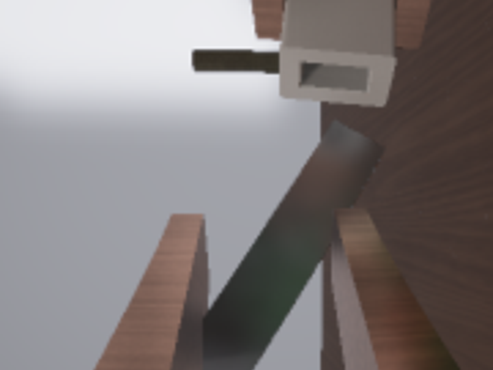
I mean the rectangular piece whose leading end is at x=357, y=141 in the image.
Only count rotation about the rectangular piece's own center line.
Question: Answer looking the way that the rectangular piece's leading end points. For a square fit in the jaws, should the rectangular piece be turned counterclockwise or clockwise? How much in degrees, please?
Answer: counterclockwise, 7 deg
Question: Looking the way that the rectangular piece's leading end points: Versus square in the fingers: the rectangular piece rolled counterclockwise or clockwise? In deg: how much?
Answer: clockwise, 7 deg
